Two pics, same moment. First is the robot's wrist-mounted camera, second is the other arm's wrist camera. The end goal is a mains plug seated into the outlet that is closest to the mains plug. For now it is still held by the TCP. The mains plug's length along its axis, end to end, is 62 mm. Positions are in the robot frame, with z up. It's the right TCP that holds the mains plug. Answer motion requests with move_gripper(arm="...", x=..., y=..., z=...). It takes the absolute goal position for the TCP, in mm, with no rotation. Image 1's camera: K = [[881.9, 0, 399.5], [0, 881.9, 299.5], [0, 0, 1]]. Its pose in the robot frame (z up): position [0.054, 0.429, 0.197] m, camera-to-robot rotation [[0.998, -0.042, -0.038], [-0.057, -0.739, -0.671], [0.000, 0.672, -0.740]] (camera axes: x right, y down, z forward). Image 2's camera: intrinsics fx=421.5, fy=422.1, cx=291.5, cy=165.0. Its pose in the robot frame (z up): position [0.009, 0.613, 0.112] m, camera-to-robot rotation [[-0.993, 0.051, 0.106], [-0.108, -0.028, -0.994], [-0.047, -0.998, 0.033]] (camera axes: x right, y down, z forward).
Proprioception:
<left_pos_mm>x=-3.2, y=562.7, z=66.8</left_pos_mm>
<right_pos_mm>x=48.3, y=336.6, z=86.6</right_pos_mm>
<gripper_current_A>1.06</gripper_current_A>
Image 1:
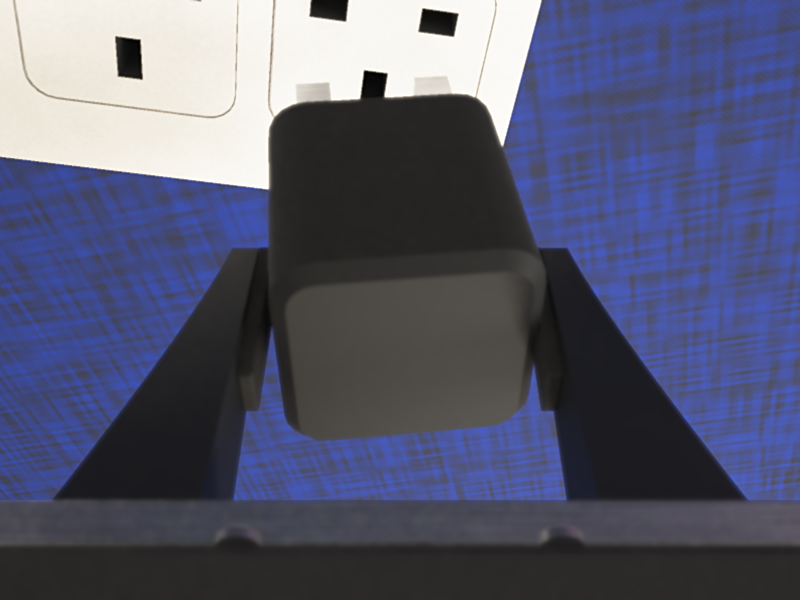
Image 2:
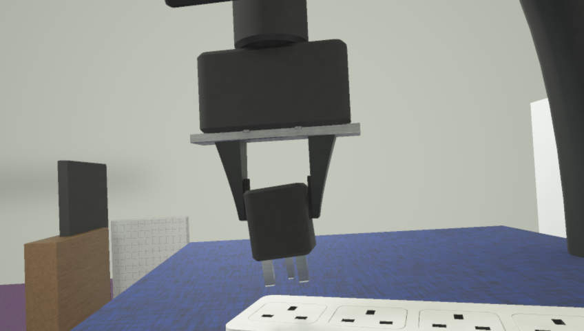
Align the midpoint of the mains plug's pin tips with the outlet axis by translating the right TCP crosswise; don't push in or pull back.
move_gripper(arm="right", x=49.3, y=342.3, z=86.6)
